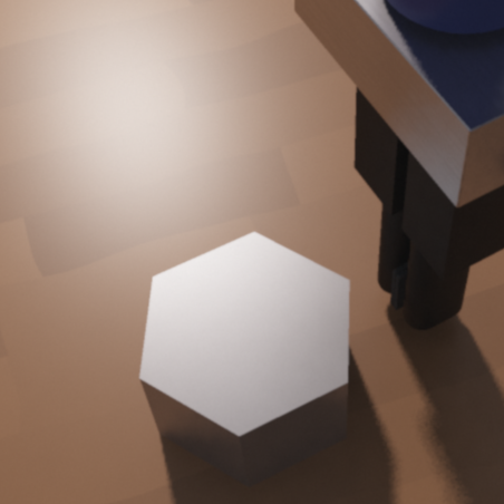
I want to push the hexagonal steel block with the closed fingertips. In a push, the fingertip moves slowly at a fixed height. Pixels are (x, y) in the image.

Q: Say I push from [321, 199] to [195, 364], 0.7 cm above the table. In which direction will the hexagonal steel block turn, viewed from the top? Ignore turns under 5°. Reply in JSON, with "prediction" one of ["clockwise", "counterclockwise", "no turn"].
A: {"prediction": "counterclockwise"}
